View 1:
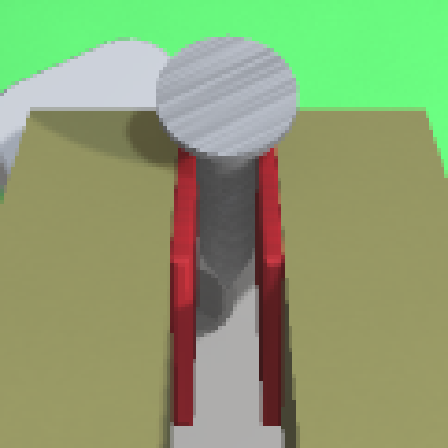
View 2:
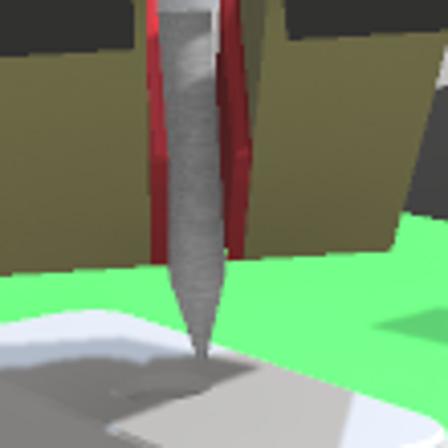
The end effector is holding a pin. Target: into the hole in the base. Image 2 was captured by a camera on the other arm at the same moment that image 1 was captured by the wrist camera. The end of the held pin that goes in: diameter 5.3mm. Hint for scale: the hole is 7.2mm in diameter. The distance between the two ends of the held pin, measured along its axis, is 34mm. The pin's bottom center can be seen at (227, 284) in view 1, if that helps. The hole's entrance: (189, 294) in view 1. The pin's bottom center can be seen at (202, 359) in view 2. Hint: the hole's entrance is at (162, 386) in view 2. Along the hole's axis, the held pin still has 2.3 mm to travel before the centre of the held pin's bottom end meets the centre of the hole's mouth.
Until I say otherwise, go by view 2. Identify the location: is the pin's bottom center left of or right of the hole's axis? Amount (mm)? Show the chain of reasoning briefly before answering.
Bottom at (202, 359), hole at (162, 386)
Gap along the axis ≈ 2.3 mm
Pushed straight in, it lands at (203, 384)
Its miss has a component of 41.2 px right
Scale that way ≈ 10.83 px/mm
Offset = 41.2 / 10.83 = 3.8 mm
Answer: Right, 3.8 mm

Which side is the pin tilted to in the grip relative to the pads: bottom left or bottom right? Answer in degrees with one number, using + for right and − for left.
0

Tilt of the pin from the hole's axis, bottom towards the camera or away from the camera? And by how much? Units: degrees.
0°
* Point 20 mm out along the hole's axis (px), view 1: (184, 194)
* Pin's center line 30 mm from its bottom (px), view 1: (226, 120)
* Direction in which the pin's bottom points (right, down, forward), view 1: [0.03, 0.60, 0.80]
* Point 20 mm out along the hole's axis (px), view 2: (149, 174)
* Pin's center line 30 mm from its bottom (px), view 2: (183, 36)
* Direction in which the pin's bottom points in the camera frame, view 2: [0.05, 0.98, 0.21]
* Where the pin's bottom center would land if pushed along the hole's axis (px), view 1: (227, 295)
